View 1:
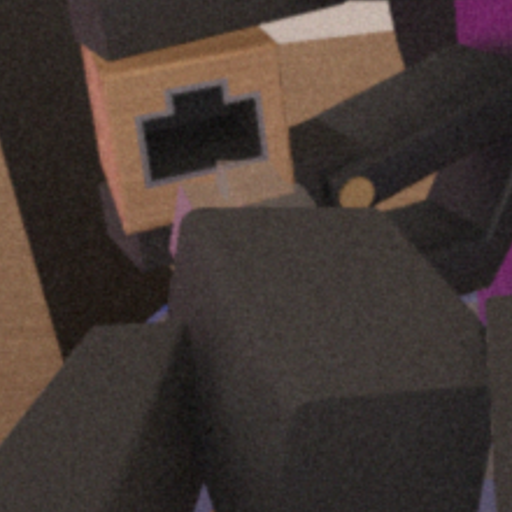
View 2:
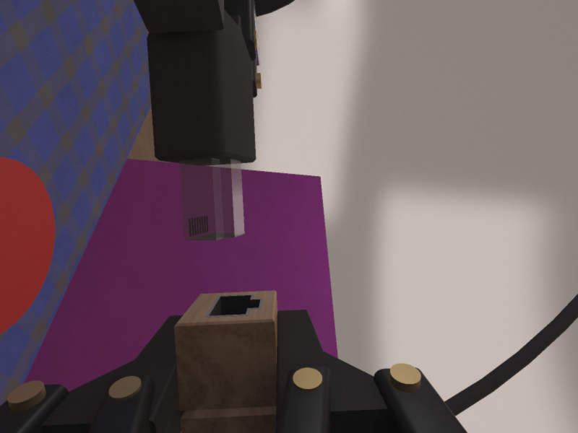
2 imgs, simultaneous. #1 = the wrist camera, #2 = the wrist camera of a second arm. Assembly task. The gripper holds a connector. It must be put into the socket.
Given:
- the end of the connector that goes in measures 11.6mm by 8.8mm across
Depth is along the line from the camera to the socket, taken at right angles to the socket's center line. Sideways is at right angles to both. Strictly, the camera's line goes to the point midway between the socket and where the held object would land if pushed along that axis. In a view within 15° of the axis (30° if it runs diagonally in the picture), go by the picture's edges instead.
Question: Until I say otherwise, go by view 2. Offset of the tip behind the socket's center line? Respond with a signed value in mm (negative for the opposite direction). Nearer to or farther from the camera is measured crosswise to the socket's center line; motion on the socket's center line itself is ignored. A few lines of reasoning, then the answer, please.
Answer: View 2: tip at [214, 236], socket at [232, 304]
View 1: tip at [235, 214], socket at [203, 139]
Let g be the gap along the axis, d the offset away from view 2's camera, and s the offset to the right in view 2
s ≈ -2.7 mm
In view 2 it looks 13.7 mm out along the axis: 0.95 g + 0.31 d + 0.01 s = 13.7
In view 1 it looks -1.2 mm across the axis (right is positive): -0.98 d + 0.19 s = -1.2
Solving: g = 14.2 mm, d = 0.7 mm
Answer: 0.7

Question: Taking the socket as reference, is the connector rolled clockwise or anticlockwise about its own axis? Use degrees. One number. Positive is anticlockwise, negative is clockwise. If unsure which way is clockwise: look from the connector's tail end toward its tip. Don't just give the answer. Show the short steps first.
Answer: Across its tip, its midline runs from [194, 236] to [234, 236]
Matched to the socket, that would run from [192, 237] to [236, 235]
So it's rolled about 15° clockwise
Answer: -15
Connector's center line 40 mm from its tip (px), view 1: [376, 452]
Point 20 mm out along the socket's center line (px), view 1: [248, 210]
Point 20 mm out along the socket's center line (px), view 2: [226, 206]
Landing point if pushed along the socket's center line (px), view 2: [218, 305]
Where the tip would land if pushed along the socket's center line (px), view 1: [205, 163]

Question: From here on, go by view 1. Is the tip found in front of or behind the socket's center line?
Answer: Behind

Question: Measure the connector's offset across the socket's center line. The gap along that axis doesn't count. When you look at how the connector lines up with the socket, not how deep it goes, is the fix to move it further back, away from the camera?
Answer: No
